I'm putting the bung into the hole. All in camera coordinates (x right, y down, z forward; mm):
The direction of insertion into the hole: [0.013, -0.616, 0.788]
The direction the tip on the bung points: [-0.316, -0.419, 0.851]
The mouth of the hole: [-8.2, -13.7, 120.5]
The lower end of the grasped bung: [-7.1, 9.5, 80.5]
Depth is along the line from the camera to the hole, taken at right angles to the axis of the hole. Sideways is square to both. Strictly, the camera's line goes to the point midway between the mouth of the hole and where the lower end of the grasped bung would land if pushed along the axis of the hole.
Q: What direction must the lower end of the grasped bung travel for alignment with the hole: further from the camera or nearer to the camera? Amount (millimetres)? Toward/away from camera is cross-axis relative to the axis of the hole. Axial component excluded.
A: further, 7 mm
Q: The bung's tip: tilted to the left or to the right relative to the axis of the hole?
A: left
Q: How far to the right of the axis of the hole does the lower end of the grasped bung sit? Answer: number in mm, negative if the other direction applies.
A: 1
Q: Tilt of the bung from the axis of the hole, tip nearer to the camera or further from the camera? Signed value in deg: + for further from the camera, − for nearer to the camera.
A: 15
